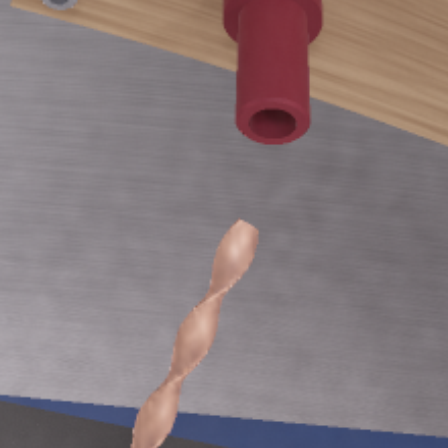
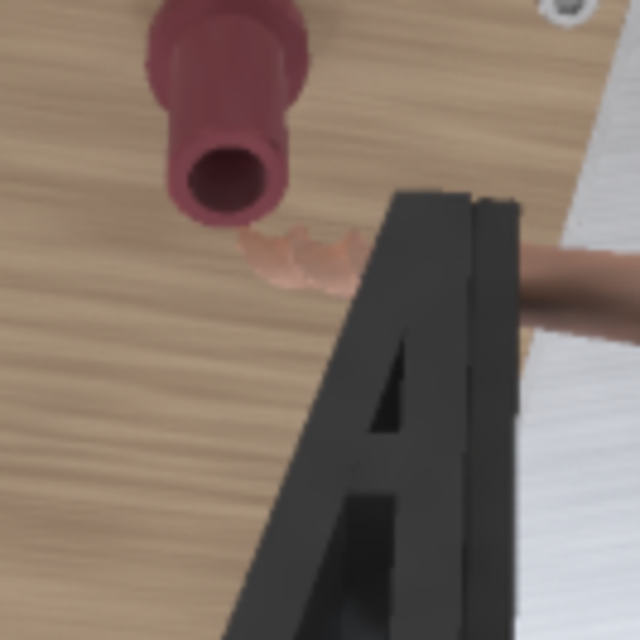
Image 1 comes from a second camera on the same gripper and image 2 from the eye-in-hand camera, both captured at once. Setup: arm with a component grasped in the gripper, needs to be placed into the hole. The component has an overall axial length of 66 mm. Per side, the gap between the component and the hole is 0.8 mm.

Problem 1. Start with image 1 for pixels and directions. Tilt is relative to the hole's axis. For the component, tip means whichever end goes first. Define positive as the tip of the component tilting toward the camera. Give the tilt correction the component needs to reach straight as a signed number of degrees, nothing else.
-26

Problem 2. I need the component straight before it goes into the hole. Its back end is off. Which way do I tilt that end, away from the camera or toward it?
Toward the camera.

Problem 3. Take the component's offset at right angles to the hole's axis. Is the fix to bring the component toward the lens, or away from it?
Toward the lens, 2 mm.

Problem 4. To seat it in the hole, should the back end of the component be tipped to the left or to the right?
right

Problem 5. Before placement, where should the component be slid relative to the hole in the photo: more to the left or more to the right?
It should be slid more to the right.
